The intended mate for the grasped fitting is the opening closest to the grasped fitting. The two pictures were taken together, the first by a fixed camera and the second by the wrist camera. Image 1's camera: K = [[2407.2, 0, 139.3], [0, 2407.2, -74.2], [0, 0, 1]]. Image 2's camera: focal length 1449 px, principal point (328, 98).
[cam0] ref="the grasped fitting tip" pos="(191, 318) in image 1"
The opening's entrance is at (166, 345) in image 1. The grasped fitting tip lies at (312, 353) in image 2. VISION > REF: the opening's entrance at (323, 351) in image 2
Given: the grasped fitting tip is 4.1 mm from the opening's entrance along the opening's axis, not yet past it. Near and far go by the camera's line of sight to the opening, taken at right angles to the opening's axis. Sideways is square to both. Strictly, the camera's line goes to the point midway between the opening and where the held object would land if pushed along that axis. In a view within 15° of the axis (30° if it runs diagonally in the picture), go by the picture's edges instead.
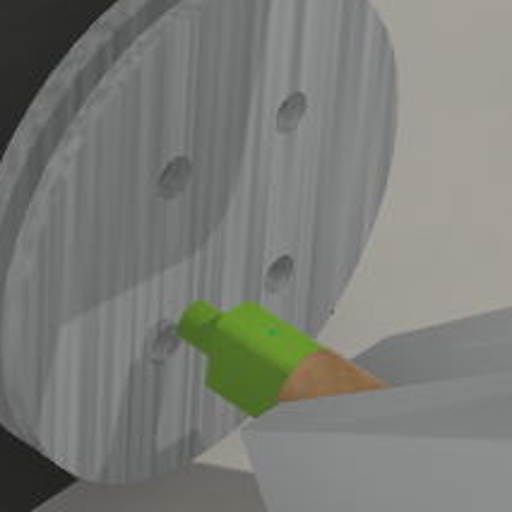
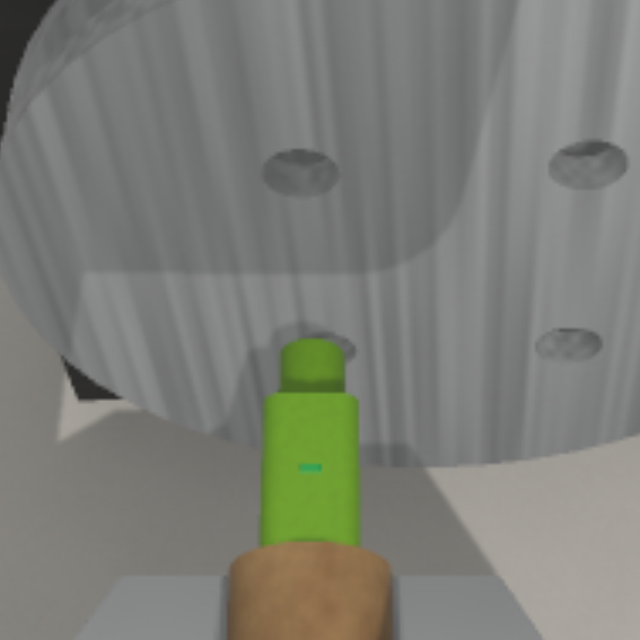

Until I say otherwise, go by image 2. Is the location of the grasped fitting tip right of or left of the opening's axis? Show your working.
Tip at (312, 353), opening at (323, 351)
Gap along the axis ≈ 4.1 mm
Pushed straight in, it lands at (313, 309)
Its miss has a component of 11.2 px left
Scale that way ≈ 12.08 px/mm
Offset = 11.2 / 12.08 = 0.9 mm
Answer: Left

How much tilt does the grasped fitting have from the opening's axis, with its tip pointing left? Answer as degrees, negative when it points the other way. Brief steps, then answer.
Tip at (312, 353)
20 mm back along its center line: (310, 606)
If it were straight, that would be at (305, 601)
The difference has a component of 4.8 px right
At about 14.2 px/mm, that's 4.8 / 14.2 = 0.3 mm
Its rear end leans asin(0.3 / 20) = 1° that way, so its tip points left
Answer: 1

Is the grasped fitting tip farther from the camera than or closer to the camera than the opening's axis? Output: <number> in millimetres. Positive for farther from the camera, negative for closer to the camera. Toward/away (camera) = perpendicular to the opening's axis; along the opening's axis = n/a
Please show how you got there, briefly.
Image 2: tip at (312, 353), opening at (323, 351)
Image 1: tip at (191, 318), opening at (166, 345)
Let g be the gap along the axis, d the offset away from image 2's camera, and s the offset to the right in image 2
s ≈ -0.9 mm
In image 2 it looks 0.2 mm out along the axis: 0.86 g + 0.52 d = 0.2
In image 1 it looks -4.2 mm across the axis (down is positive): 0.75 d - 0.66 s = -4.2
Solving: g = 4.1 mm, d = -6.4 mm
Answer: -6.4
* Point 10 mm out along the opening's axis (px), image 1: (228, 383)
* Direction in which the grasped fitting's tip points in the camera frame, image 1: [-0.72, -0.39, 0.57]
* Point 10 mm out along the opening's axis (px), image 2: (321, 459)
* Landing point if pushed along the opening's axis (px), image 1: (166, 303)

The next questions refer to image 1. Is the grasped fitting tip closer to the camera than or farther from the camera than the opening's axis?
Closer

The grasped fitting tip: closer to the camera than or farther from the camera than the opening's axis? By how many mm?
4.9 mm closer
